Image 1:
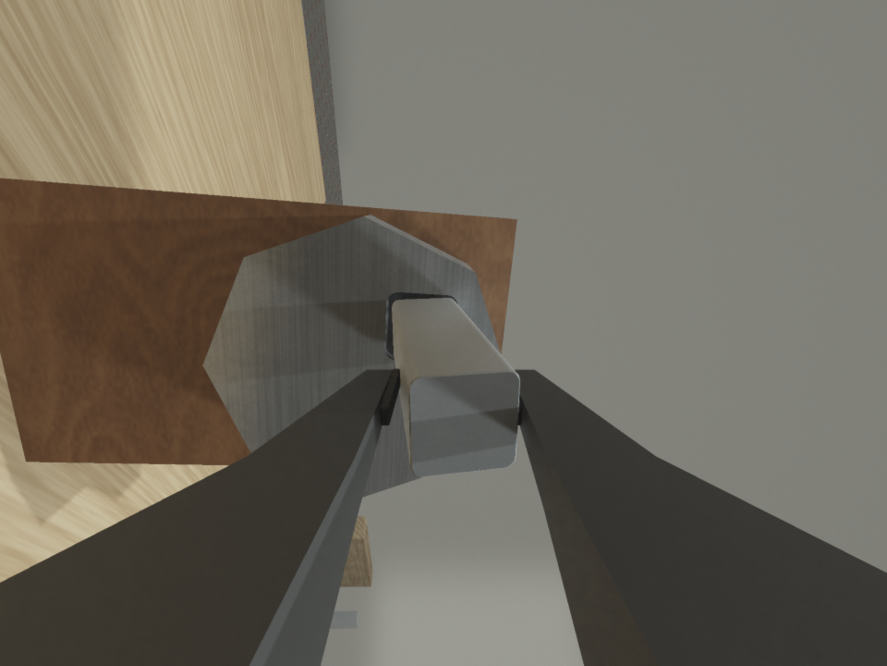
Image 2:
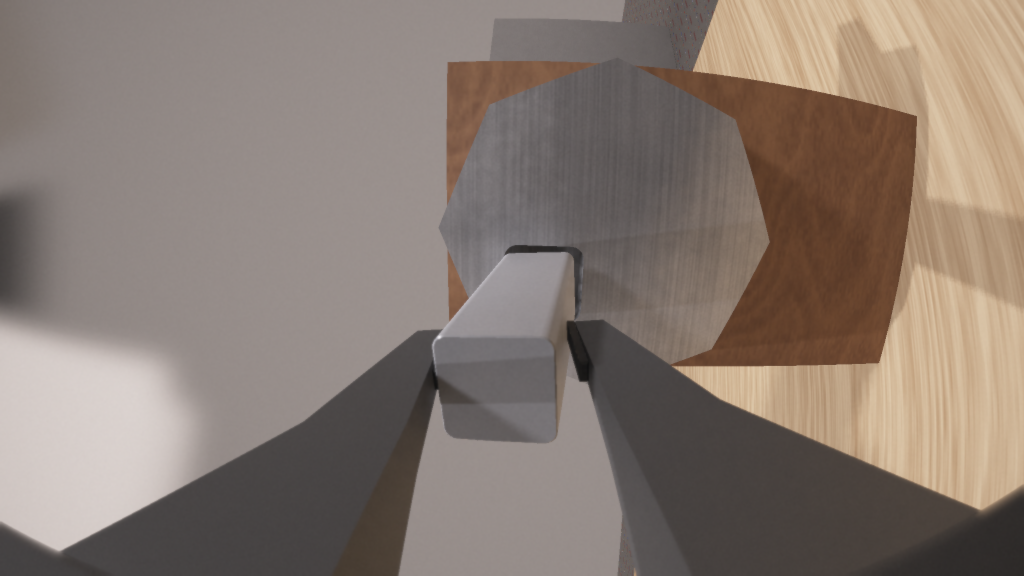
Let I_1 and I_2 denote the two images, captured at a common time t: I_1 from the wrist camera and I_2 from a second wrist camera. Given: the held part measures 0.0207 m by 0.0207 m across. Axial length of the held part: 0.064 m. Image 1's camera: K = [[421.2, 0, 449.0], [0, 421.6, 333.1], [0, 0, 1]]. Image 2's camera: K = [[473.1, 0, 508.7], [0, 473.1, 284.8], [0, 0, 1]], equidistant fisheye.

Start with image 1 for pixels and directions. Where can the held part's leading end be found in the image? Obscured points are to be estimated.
(424, 329)
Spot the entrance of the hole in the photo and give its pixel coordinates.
(421, 328)
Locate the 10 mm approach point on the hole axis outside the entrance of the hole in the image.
(421, 337)
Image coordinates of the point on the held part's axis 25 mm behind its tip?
(435, 355)
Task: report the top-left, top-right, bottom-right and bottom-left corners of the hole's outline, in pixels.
(386, 291), (458, 295), (453, 362), (384, 359)
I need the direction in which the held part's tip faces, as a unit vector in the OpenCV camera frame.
[-0.17, -0.29, 0.94]
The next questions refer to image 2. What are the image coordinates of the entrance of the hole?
(543, 284)
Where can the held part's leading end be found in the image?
(539, 287)
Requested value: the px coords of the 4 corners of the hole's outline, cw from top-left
(504, 244), (584, 247), (579, 322), (503, 319)
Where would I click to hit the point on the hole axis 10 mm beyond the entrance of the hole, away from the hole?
(542, 294)
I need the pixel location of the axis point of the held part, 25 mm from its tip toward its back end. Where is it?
(527, 315)
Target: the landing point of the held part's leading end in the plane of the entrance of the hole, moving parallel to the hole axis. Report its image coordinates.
(539, 285)
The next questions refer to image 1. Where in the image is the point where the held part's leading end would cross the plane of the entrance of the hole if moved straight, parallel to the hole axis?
(424, 327)
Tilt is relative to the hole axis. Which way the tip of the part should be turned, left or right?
It should be turned to the right.
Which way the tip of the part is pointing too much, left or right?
It points too much to the left.
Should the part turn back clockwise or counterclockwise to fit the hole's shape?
clockwise
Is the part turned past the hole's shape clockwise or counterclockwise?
counterclockwise
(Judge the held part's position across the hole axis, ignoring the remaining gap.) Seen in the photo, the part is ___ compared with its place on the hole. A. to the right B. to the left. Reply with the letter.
A
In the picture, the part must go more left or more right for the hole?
More left
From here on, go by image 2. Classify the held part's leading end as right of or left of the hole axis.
left
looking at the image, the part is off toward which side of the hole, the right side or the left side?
the left side
